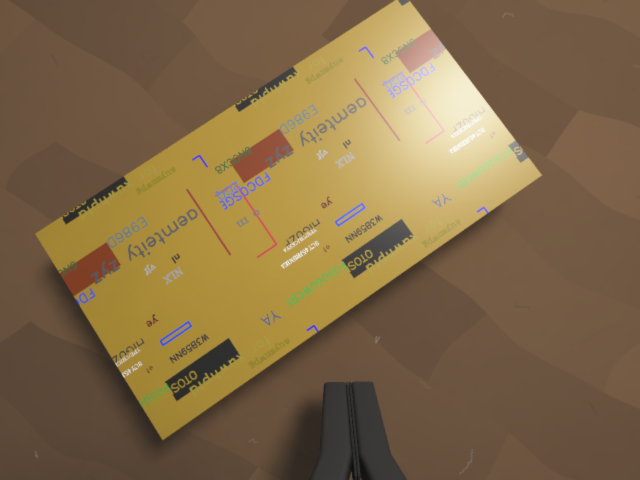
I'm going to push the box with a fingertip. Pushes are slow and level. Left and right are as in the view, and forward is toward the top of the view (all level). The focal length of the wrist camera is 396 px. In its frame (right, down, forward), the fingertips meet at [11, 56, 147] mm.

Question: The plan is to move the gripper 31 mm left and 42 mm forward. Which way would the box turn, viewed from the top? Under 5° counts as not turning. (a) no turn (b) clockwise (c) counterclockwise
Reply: b

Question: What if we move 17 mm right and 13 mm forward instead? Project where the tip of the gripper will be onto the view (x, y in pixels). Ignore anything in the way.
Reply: [393, 354]

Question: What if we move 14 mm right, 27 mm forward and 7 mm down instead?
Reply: [382, 314]
